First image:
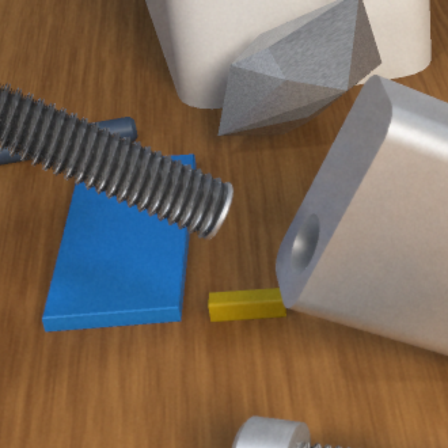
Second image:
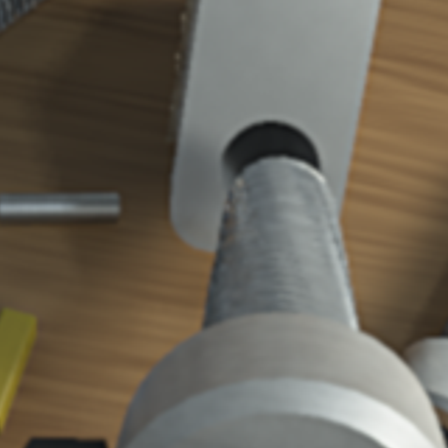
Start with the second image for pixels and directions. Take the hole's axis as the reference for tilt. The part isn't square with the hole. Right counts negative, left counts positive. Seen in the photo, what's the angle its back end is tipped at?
2.7°

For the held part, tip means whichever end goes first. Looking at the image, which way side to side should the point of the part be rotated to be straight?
Left

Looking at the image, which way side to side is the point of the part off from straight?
Right

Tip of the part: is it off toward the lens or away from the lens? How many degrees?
Away from the lens, 5.4°

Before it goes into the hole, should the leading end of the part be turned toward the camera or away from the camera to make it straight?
toward

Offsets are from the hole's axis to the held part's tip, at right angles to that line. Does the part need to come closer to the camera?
No.

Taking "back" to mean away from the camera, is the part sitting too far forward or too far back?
too far forward

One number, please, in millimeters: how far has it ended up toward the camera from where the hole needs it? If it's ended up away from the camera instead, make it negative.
+1.4 mm
